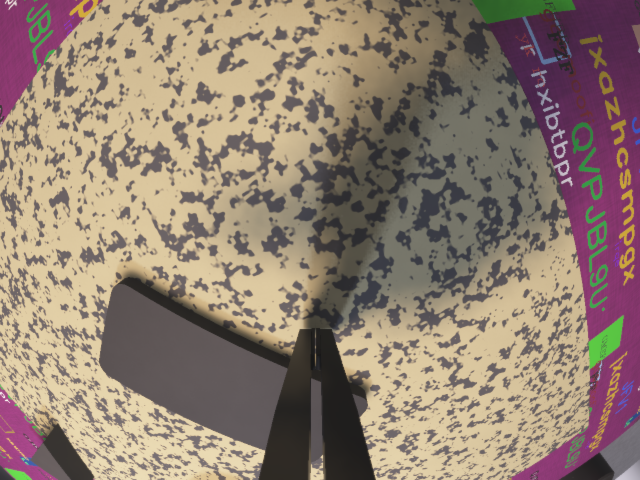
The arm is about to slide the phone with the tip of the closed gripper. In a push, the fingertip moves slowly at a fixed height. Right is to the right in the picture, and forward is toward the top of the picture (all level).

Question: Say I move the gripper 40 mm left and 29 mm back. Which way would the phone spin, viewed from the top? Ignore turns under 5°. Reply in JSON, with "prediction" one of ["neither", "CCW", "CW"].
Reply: {"prediction": "neither"}

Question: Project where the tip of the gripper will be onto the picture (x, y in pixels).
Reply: (235, 380)
